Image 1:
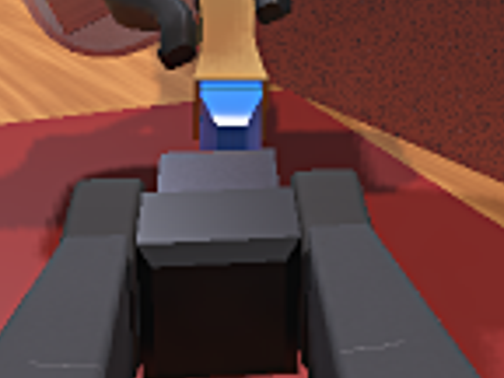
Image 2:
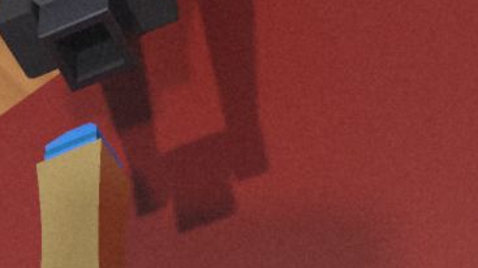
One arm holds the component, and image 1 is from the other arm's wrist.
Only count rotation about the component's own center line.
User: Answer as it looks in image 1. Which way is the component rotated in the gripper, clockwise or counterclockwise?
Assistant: clockwise

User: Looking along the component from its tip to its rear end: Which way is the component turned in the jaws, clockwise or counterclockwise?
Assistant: clockwise

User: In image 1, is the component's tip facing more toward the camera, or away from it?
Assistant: toward
